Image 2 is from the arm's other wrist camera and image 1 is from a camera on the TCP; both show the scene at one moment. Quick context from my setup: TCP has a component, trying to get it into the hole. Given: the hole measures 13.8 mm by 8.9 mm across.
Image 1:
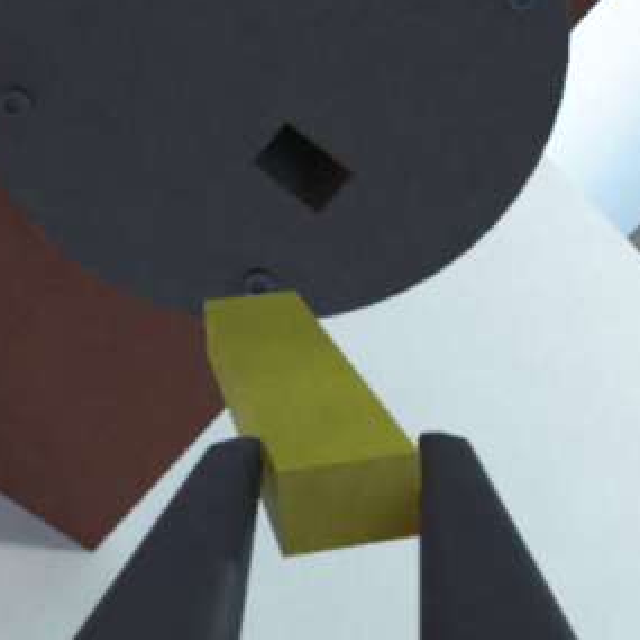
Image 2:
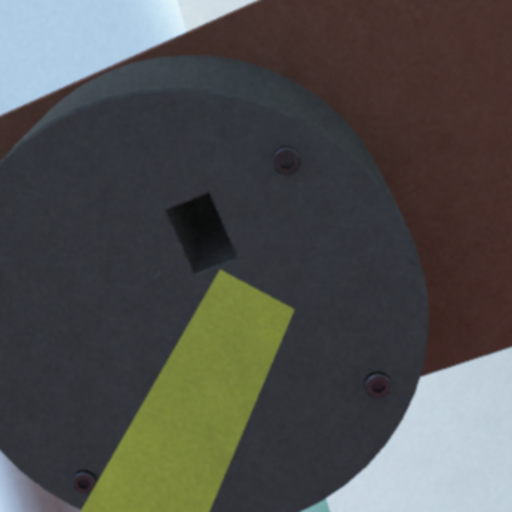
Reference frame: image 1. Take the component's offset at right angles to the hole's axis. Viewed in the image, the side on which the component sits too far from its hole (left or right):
Left
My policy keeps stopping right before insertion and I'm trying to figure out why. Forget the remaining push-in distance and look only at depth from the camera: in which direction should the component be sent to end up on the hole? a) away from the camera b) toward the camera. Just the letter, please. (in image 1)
b
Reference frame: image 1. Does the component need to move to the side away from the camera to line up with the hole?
No
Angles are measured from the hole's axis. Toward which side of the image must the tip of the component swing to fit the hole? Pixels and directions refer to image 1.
Right
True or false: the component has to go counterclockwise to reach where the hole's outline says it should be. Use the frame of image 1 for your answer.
False.
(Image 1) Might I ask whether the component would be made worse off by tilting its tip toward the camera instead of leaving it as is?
No
